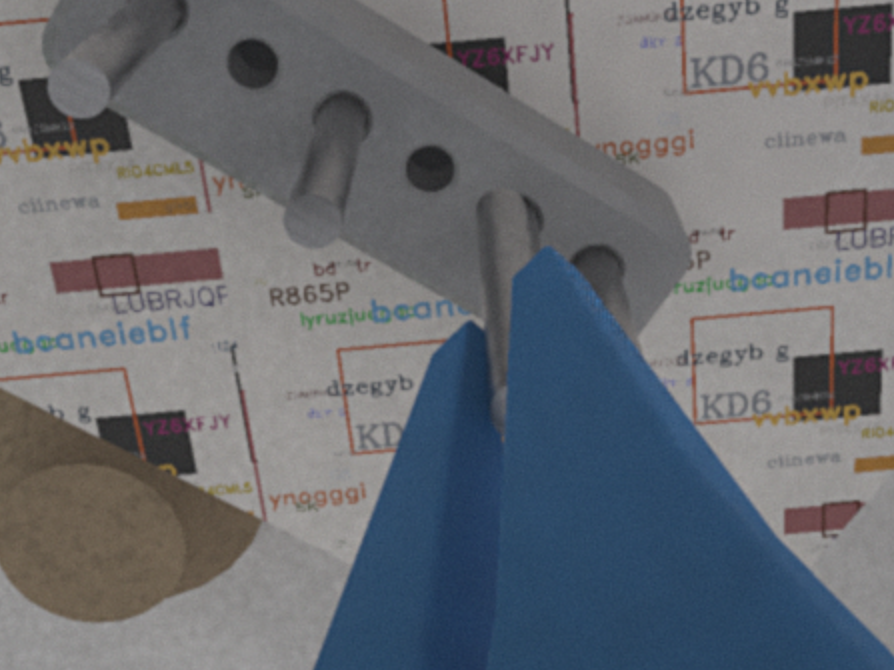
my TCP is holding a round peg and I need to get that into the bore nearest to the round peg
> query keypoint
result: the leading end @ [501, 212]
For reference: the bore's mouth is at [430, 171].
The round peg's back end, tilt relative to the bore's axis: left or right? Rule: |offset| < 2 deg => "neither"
neither
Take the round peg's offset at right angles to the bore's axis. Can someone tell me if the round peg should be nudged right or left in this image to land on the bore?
It should be nudged left.
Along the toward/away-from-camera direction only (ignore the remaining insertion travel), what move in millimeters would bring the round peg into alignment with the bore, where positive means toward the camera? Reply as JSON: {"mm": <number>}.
{"mm": -1}
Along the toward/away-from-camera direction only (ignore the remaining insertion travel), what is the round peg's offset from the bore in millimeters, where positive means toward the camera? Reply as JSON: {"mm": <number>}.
{"mm": 1}
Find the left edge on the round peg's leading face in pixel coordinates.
[475, 212]
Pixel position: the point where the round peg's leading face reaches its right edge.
[526, 211]
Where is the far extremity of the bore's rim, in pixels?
[430, 194]
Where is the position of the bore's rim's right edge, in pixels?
[454, 171]
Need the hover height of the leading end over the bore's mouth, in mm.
17
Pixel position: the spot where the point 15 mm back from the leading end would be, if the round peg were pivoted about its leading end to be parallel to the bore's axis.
[505, 267]
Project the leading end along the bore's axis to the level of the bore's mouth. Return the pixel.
[497, 162]
